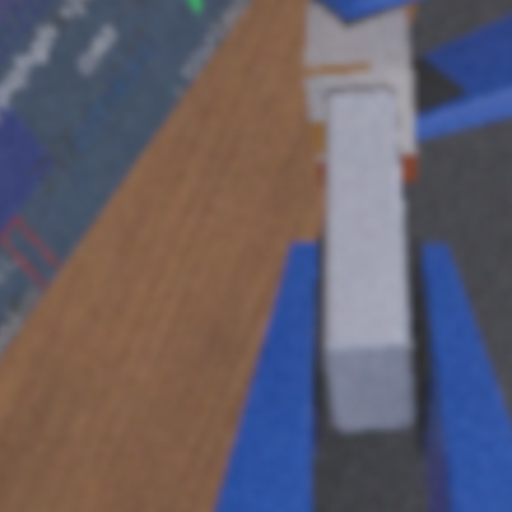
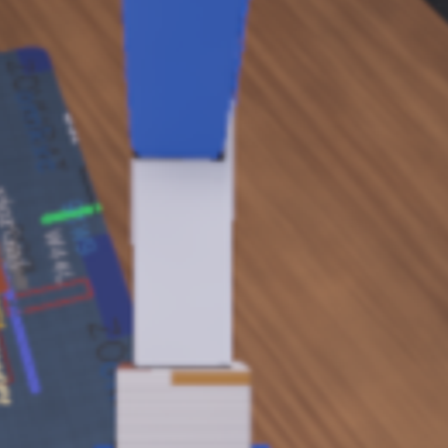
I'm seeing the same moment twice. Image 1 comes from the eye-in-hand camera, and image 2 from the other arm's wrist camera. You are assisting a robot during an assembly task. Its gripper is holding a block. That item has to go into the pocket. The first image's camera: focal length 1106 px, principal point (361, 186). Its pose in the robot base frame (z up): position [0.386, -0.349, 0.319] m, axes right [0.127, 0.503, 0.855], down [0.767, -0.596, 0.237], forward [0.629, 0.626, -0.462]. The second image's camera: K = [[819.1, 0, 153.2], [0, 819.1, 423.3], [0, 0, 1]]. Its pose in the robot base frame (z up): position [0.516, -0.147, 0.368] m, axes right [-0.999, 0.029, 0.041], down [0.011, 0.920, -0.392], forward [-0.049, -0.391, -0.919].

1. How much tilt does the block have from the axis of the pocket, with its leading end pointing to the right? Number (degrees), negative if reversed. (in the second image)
0

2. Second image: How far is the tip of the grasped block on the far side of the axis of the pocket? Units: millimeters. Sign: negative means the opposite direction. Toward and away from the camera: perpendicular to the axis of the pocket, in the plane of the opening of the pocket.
-0.1

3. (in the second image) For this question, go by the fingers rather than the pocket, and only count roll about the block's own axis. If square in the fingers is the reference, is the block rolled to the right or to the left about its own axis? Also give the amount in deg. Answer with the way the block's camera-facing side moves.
right, 6°

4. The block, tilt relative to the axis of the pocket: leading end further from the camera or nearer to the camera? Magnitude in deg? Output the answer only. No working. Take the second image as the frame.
0°
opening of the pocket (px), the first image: (363, 130)
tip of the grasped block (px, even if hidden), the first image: (363, 131)
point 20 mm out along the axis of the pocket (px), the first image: (365, 202)
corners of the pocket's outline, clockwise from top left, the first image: (323, 89), (395, 83), (400, 169), (333, 174)
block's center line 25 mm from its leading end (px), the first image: (366, 223)
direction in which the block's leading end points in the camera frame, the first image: [-0.01, -0.63, 0.77]
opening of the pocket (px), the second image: (181, 366)
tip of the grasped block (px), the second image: (181, 365)
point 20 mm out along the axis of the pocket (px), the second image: (181, 261)
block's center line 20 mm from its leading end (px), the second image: (181, 260)
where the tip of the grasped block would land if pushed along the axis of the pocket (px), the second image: (181, 366)
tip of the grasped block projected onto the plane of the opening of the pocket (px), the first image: (363, 130)
